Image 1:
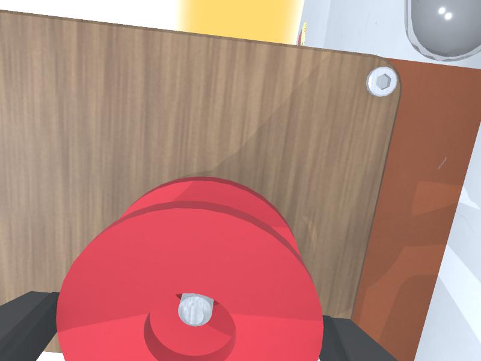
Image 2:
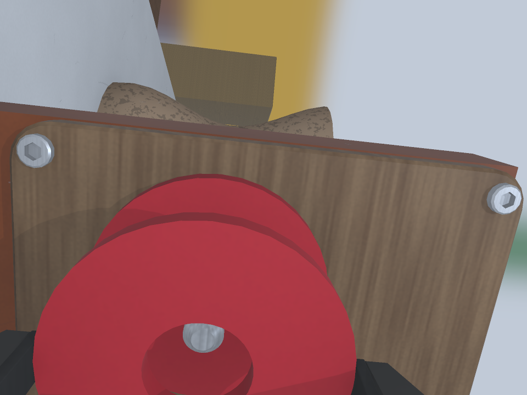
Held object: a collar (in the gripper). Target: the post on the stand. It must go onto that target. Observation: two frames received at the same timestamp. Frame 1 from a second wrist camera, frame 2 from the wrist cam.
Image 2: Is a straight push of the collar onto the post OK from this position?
Yes. It's lined up and straight, so slide it straight on.
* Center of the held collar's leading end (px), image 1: [193, 319]
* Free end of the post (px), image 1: [194, 316]
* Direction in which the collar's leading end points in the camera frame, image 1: [0.00, -0.25, 0.97]
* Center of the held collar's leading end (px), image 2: [200, 355]
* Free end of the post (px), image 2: [202, 340]
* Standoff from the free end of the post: 2.4 mm
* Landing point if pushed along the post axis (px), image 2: [201, 346]
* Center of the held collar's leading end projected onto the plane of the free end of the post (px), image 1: [194, 311]
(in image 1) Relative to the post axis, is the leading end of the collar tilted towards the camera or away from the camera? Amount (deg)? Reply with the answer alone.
0.3 deg towards
